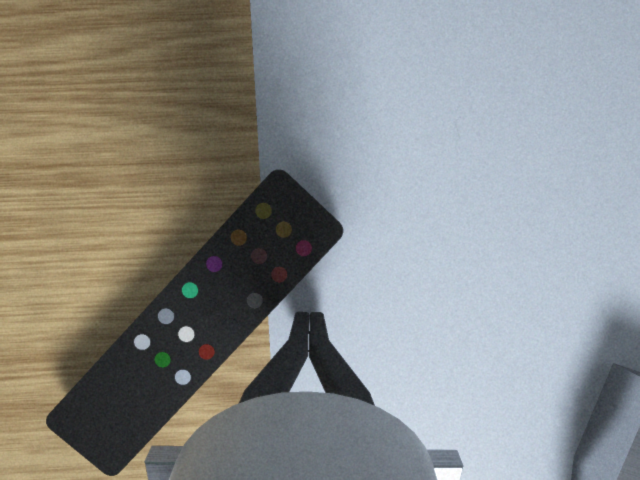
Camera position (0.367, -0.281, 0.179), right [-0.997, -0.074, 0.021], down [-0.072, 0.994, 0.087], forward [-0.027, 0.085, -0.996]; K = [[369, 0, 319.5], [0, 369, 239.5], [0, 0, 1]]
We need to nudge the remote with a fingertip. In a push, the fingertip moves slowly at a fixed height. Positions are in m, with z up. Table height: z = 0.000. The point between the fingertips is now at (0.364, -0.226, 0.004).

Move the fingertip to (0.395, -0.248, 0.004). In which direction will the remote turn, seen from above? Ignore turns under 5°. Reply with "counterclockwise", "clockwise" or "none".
counterclockwise

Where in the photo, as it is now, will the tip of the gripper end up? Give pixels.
(248, 272)
